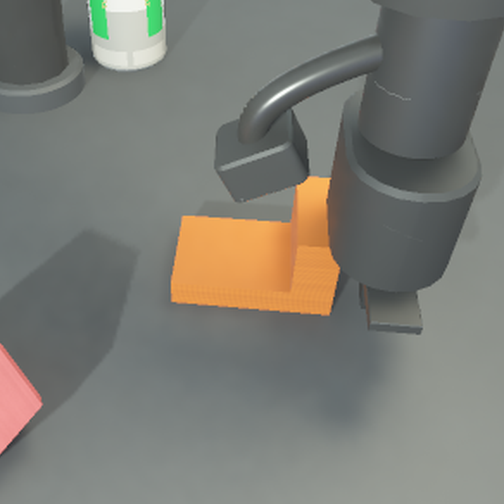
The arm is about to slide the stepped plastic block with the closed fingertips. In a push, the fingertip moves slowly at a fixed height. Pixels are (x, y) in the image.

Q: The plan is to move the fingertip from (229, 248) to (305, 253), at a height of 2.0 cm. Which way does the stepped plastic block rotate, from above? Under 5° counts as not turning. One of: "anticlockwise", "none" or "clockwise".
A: none
